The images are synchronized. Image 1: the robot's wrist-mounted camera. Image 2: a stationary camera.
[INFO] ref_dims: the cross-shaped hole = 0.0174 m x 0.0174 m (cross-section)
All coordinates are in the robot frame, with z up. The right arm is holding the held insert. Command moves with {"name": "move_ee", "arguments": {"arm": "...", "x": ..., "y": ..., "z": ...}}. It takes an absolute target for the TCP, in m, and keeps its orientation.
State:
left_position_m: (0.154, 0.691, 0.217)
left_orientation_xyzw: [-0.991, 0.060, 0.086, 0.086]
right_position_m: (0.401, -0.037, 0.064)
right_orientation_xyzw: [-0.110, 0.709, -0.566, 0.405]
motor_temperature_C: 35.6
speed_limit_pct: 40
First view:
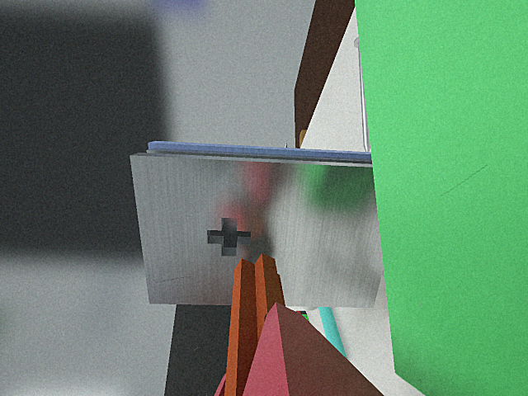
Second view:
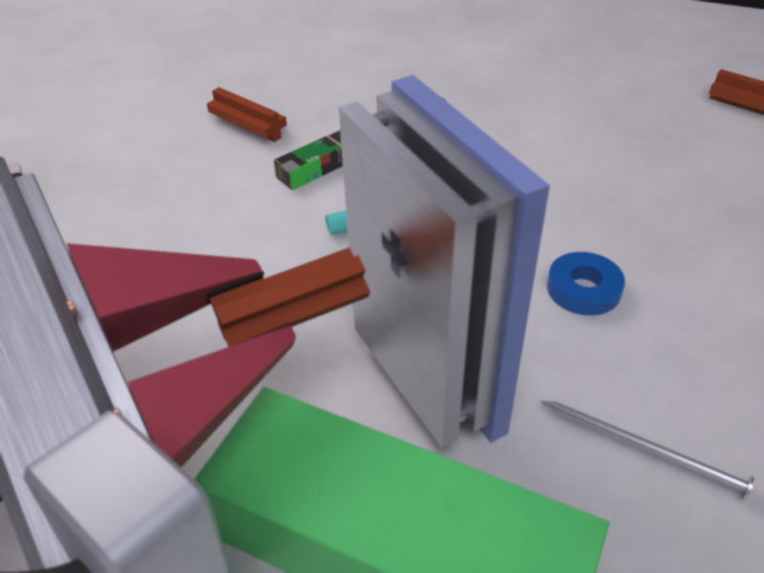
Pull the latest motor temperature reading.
35.6 C
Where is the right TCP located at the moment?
(0.401, -0.037, 0.064)
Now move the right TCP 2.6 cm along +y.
{"name": "move_ee", "arguments": {"arm": "right", "x": 0.401, "y": -0.011, "z": 0.064}}
